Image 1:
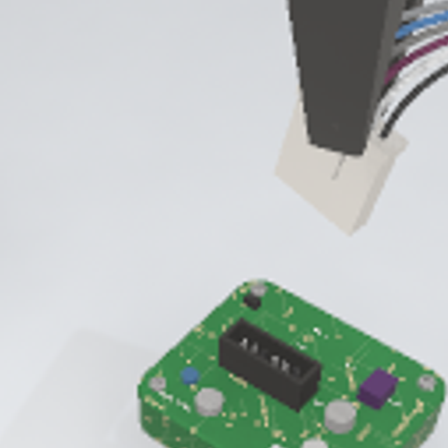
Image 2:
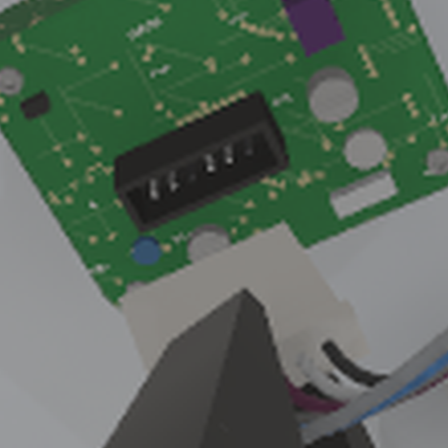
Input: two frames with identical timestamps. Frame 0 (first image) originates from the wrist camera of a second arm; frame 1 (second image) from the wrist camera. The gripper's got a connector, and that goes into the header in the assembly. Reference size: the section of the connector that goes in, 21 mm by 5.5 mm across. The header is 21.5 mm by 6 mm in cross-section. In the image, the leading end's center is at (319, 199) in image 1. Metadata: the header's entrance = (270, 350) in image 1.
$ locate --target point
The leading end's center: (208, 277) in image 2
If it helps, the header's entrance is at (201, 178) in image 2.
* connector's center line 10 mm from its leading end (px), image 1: (333, 163)
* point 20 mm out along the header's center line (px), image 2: (208, 251)
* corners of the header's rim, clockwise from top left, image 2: (124, 193), (261, 130), (279, 164), (144, 225)
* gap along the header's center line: 40.4 mm
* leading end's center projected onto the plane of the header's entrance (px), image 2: (194, 123)
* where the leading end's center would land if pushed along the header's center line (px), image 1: (301, 335)

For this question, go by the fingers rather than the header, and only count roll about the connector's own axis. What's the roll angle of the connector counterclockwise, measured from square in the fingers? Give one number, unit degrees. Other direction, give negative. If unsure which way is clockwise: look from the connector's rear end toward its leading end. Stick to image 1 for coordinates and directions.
-20

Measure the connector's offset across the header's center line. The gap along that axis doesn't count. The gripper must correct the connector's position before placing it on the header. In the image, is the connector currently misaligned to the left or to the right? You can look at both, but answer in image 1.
To the right

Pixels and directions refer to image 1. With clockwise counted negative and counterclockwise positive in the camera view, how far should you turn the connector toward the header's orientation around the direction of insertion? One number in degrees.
+5°

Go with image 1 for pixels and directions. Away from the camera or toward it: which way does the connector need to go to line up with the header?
toward

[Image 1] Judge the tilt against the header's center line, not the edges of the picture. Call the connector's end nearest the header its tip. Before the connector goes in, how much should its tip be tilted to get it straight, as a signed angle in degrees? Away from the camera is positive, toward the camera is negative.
-6°

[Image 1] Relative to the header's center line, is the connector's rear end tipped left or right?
right

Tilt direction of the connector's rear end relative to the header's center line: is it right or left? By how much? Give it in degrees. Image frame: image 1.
10° right
